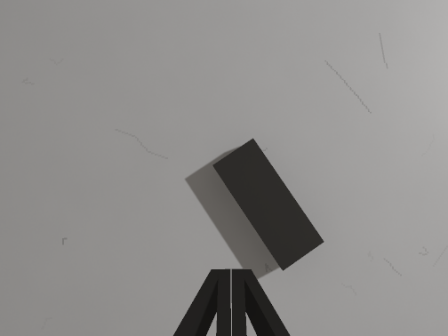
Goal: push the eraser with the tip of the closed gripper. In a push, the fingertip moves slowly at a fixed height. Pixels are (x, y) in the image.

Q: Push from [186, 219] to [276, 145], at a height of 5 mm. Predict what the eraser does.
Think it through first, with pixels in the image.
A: In the image, it goes mostly right.
The center of mass is at [266, 203].
The push's line passes above the center of mass.
Pushing right, above the center of mass, turns it clockwise.
Answer: It slides, and turns clockwise by about 55° (seen from above).
